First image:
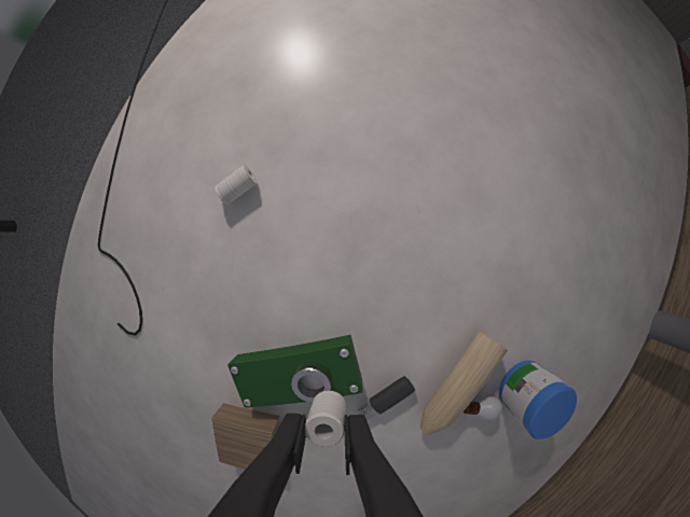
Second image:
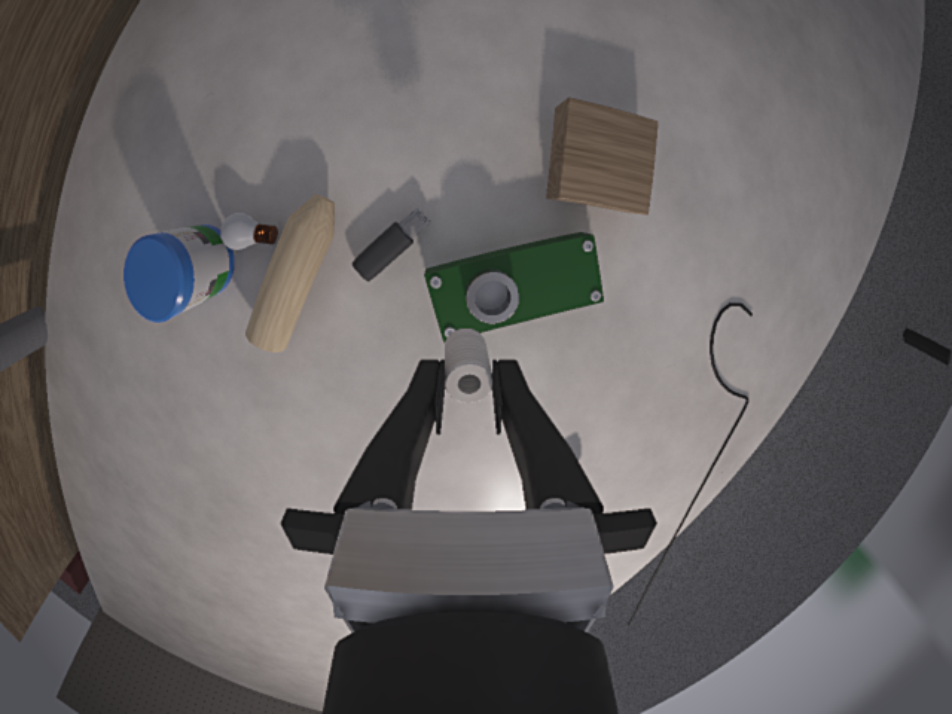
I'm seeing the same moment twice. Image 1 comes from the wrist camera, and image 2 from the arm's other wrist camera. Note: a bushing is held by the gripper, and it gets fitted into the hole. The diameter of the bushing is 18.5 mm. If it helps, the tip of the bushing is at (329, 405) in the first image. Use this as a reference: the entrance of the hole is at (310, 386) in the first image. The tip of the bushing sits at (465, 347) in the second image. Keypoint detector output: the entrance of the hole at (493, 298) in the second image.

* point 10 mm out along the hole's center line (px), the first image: (308, 393)
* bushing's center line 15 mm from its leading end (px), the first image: (326, 417)
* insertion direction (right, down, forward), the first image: [0.04, -0.06, 1.00]
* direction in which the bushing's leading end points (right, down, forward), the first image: [0.03, 0.07, 1.00]
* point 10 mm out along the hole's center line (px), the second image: (495, 303)
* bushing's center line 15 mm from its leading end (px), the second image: (467, 364)
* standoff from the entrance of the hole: 41 mm
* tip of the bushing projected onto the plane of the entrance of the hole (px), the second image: (460, 320)
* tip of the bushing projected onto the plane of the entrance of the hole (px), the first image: (335, 373)

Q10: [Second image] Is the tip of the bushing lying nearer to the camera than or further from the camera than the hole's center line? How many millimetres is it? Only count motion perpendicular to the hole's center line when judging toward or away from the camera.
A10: further, 6 mm

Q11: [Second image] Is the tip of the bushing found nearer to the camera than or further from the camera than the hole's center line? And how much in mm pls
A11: further, 6 mm

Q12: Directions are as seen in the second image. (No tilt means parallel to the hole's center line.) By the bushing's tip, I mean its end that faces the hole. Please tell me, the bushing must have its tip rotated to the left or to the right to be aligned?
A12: To the left.

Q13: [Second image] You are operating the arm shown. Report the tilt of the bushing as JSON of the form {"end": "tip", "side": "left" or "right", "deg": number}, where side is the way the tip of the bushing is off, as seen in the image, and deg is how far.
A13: {"end": "tip", "side": "right", "deg": 3}

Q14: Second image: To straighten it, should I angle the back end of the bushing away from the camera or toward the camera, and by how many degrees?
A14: Toward the camera, 7 degrees

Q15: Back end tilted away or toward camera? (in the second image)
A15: away

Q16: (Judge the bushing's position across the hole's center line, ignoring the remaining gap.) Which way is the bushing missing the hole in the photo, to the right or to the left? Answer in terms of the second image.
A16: It's missing it to the left.

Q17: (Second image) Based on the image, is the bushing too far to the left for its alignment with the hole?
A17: Yes

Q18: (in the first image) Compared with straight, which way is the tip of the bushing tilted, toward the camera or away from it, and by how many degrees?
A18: Away from the camera, 7°
